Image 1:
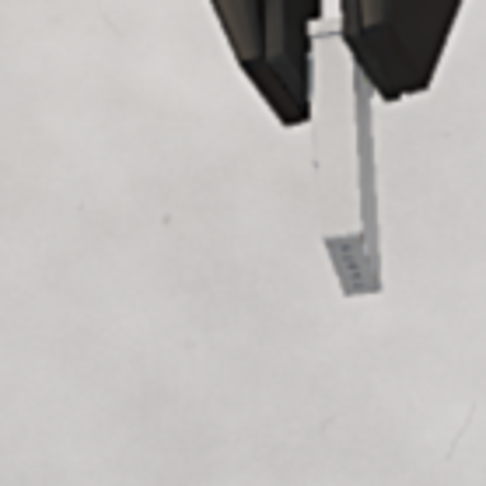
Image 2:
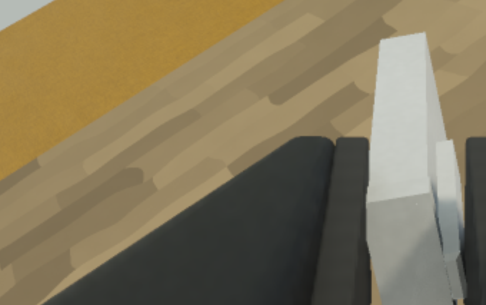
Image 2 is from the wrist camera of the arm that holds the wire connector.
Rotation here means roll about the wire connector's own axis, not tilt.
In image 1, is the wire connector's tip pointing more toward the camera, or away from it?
toward
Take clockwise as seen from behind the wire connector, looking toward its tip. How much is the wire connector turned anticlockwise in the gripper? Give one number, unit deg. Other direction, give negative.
11
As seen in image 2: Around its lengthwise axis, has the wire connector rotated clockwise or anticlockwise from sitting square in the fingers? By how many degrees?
11 degrees anticlockwise
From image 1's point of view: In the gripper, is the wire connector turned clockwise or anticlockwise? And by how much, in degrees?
11 degrees clockwise
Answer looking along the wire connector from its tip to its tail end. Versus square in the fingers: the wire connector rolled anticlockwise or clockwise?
clockwise
